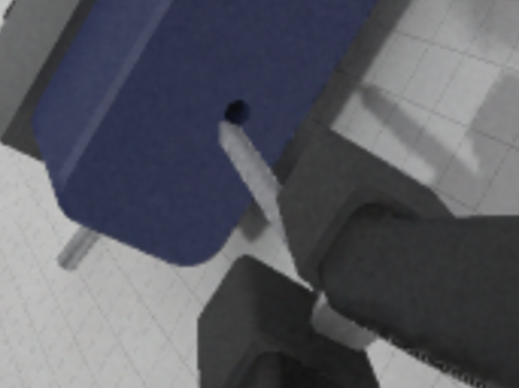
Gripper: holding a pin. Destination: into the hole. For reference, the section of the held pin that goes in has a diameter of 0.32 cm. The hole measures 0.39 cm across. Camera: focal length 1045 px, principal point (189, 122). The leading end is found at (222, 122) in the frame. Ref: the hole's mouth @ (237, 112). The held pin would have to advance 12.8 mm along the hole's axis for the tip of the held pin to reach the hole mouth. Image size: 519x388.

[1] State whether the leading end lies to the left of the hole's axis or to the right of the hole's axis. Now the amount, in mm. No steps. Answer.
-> left, 6.1 mm

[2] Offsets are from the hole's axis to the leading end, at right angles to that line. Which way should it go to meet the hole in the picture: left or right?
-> Right

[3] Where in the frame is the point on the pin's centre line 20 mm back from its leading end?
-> (265, 188)

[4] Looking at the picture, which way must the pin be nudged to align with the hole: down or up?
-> Down

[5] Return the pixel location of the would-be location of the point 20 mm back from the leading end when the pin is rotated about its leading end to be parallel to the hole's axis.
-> (271, 184)

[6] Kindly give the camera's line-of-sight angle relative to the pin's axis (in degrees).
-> 26°

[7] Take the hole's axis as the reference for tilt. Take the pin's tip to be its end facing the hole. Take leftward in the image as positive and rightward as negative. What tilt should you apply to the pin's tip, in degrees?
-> 2°

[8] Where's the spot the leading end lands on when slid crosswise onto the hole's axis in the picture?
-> (265, 145)

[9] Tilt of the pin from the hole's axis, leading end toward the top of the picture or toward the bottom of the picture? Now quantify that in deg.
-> up, 1°

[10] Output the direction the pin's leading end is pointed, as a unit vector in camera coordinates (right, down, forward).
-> [-0.22, -0.37, 0.90]

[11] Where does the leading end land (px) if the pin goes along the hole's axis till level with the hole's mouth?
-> (196, 91)
